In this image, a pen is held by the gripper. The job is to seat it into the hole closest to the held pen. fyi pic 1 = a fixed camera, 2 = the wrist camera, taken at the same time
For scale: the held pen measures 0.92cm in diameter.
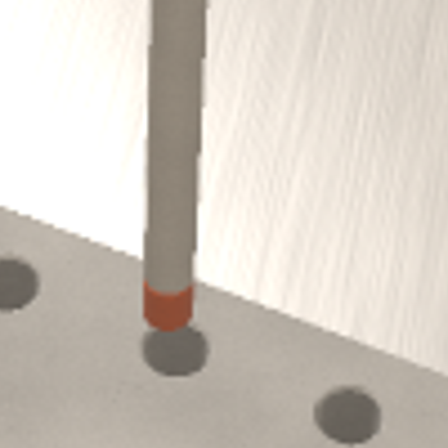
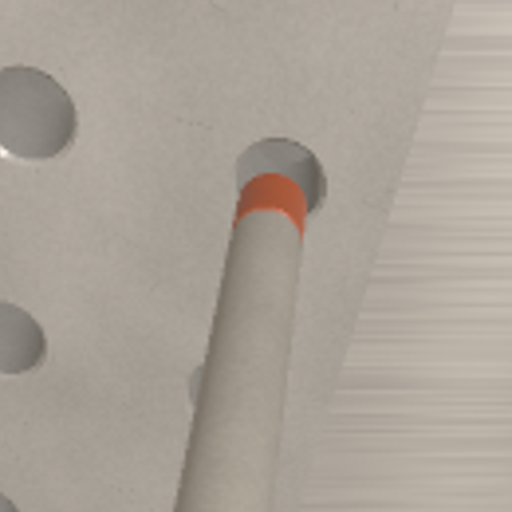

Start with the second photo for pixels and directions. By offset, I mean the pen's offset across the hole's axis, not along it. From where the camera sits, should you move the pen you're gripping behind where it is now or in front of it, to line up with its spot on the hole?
Behind
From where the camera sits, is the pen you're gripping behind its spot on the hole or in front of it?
In front
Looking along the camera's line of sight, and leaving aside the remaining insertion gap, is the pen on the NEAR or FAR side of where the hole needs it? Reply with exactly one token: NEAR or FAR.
NEAR
